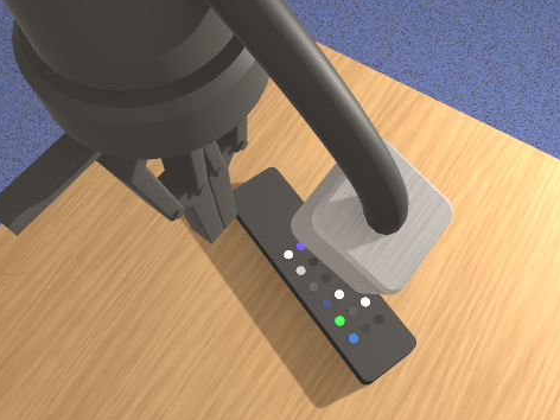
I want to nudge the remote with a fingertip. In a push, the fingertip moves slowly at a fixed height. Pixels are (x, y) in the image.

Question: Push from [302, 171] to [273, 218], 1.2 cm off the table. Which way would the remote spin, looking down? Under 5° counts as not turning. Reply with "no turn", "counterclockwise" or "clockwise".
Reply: counterclockwise

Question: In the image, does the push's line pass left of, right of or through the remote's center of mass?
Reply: Left of it

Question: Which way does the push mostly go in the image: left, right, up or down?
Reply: down
